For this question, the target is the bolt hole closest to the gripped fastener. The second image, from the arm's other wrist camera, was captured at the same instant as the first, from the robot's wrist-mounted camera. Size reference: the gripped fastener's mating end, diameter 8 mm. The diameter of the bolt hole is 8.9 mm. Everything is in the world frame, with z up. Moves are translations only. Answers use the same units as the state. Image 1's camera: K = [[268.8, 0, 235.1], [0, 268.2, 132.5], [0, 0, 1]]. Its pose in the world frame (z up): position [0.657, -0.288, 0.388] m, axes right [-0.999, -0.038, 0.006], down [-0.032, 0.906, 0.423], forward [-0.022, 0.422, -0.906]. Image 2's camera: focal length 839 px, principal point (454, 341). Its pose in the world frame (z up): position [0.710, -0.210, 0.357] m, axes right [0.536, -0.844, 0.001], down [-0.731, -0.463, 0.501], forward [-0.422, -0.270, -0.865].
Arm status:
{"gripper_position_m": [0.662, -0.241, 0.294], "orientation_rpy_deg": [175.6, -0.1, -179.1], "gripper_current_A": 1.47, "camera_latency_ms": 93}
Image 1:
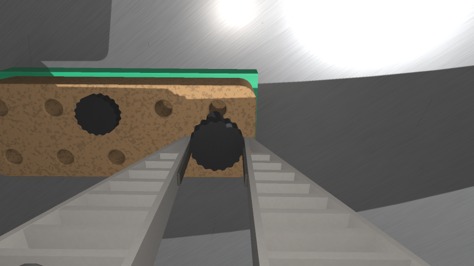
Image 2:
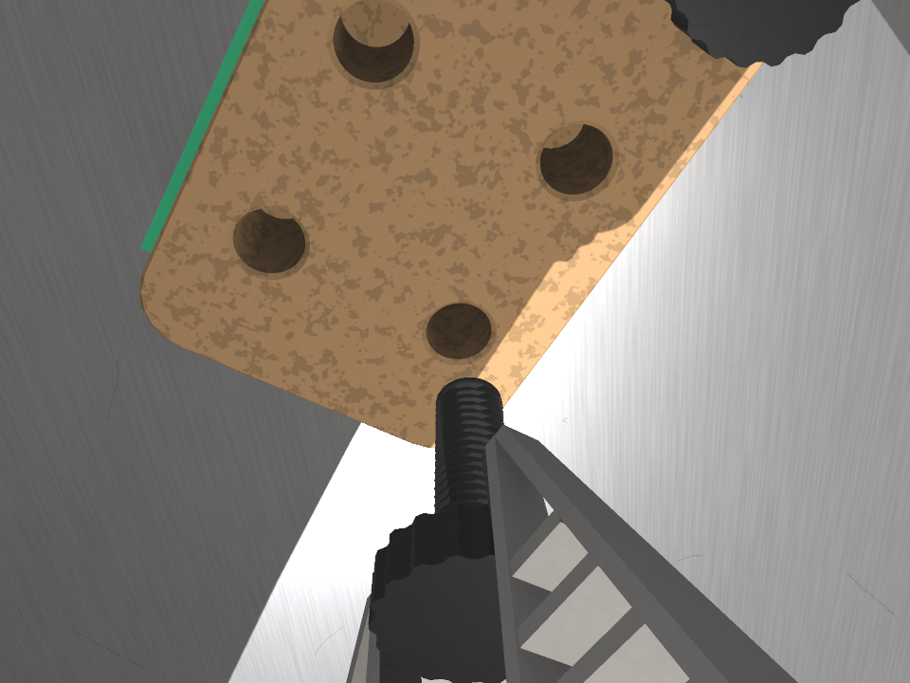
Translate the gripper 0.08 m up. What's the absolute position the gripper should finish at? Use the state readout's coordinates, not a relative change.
[0.662, -0.241, 0.374]
